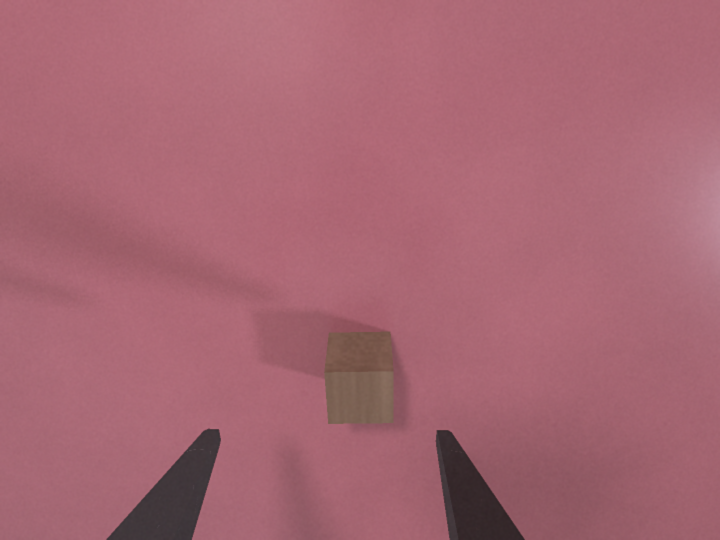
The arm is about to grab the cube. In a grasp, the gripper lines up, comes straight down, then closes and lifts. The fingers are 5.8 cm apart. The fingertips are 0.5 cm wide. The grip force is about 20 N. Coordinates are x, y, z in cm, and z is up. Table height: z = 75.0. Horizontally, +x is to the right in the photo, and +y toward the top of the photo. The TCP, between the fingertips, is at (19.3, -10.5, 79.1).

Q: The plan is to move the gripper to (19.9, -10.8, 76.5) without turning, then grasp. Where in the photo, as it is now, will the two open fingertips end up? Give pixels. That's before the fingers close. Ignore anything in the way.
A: (262, 380) and (445, 380)

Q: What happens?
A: It's held firmly, and lifts cleanly.

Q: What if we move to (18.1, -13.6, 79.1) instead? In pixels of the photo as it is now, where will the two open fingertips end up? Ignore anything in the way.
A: (195, 510) and (390, 512)

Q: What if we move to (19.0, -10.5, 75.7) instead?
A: (238, 356) and (414, 356)

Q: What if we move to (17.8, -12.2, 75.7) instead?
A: (210, 395) and (377, 396)

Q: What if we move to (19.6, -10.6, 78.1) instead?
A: (240, 409) and (441, 410)

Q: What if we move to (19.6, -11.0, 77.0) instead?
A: (250, 394) and (437, 395)

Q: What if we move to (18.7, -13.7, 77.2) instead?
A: (231, 460) and (405, 461)
